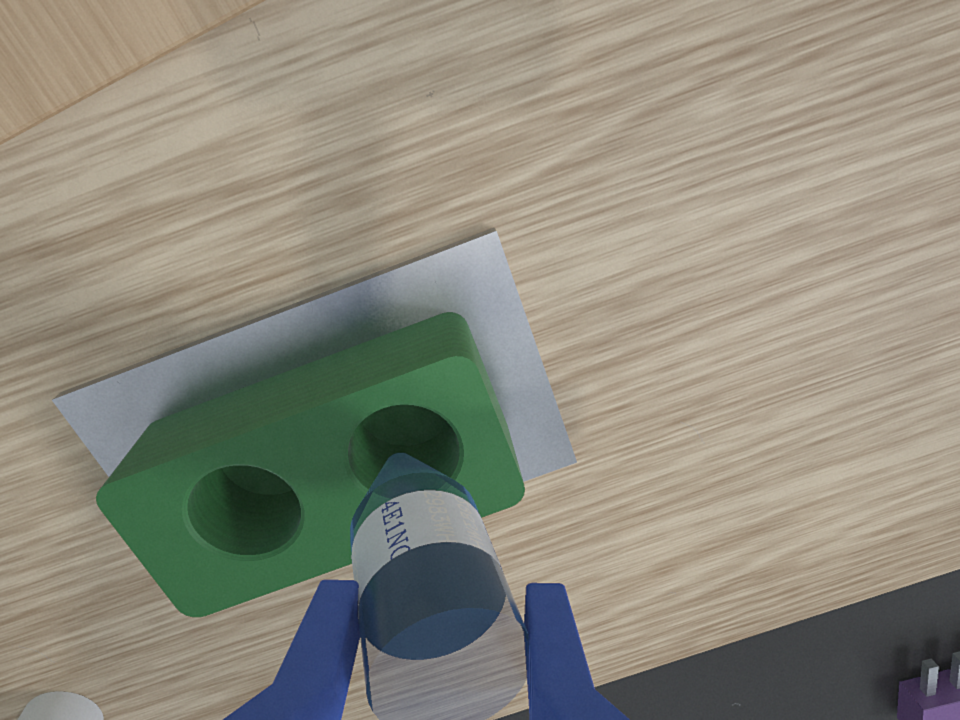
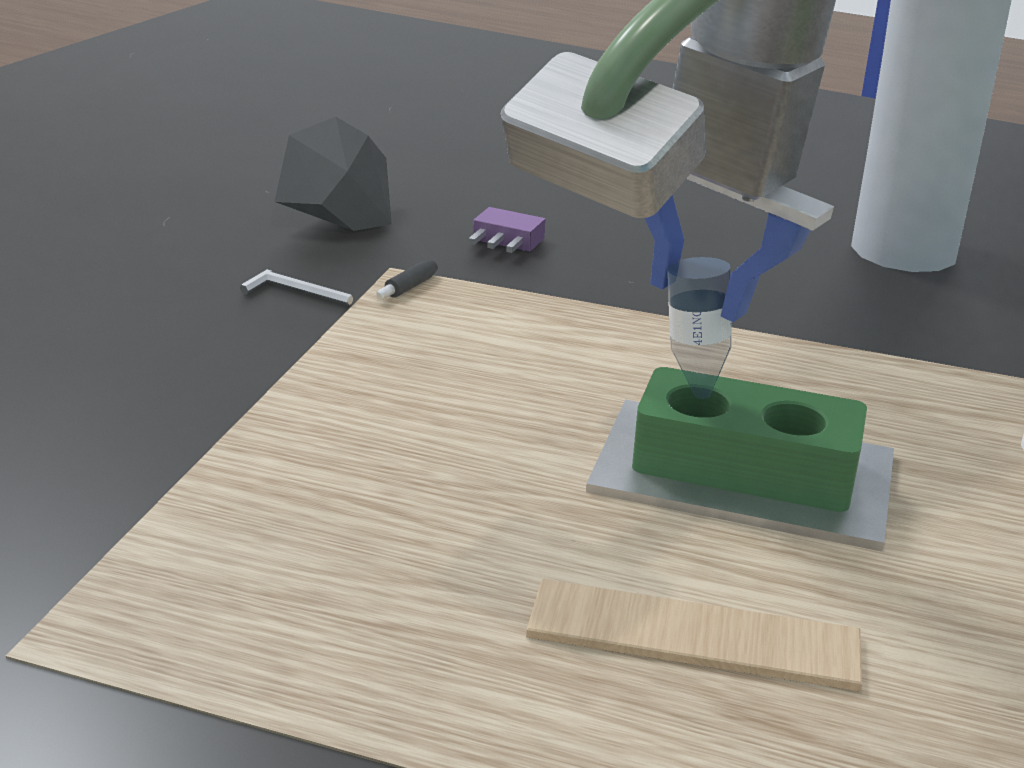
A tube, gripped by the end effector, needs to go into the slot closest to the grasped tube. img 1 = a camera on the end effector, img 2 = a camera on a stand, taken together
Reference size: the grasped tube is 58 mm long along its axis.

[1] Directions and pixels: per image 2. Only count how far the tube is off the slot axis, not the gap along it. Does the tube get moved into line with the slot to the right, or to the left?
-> left
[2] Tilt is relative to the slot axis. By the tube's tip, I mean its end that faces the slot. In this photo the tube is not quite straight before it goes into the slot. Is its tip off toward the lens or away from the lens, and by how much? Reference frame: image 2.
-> Toward the lens, 4°
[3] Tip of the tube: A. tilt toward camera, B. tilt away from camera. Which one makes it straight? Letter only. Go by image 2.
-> B
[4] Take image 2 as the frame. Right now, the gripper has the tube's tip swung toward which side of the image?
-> Right
